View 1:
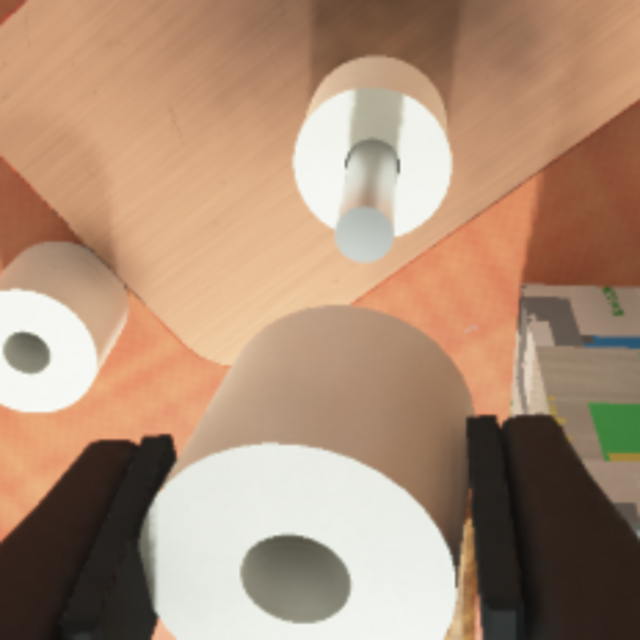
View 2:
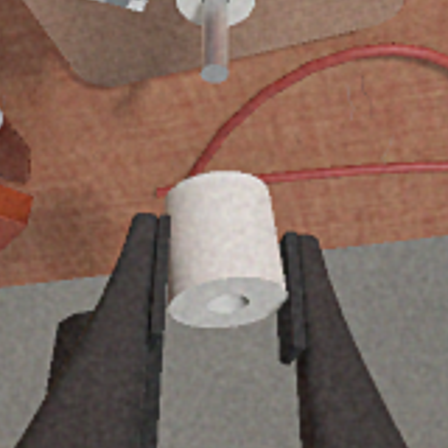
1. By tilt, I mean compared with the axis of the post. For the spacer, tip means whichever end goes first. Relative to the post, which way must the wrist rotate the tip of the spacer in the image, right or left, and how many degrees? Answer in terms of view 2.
Right, 6 degrees

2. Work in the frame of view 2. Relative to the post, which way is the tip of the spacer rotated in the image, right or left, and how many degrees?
Left, 6 degrees

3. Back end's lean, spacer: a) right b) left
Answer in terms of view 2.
a

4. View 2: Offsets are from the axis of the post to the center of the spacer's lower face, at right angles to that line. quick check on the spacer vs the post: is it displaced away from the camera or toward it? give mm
toward the camera, 2.6 mm

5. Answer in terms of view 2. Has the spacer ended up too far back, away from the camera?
No

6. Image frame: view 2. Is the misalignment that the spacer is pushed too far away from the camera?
No

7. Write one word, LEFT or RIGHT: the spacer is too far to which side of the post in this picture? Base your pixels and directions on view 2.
RIGHT

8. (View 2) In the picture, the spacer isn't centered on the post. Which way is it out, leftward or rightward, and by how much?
Rightward, 0.6 mm

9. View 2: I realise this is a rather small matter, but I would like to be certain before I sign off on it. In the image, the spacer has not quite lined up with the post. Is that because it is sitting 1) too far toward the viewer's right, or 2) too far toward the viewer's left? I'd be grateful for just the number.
1

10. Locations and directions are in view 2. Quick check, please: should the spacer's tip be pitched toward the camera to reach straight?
No

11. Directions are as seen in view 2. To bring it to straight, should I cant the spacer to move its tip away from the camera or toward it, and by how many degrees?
Tip away from the camera, 2°

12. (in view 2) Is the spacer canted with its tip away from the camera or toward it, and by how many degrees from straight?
Tip toward the camera, 2°
